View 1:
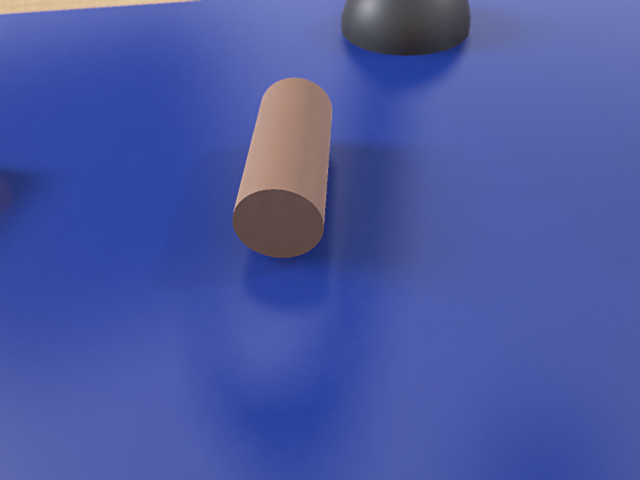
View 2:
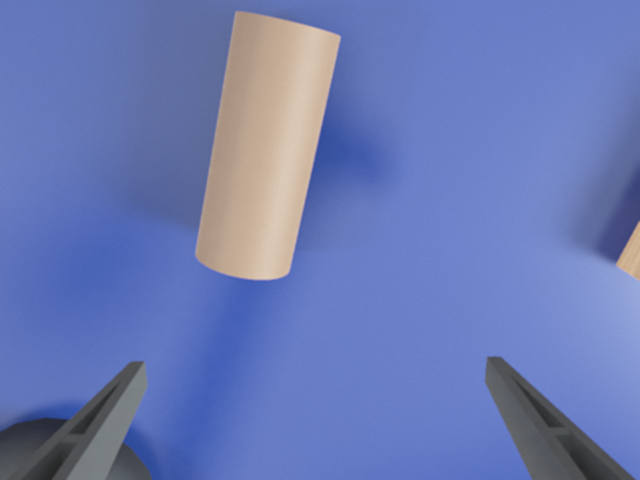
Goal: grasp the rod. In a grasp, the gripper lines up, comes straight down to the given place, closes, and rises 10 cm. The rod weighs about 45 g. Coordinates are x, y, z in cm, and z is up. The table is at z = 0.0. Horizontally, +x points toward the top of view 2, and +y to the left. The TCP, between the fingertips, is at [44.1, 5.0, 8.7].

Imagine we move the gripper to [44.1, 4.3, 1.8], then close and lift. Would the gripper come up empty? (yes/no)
yes
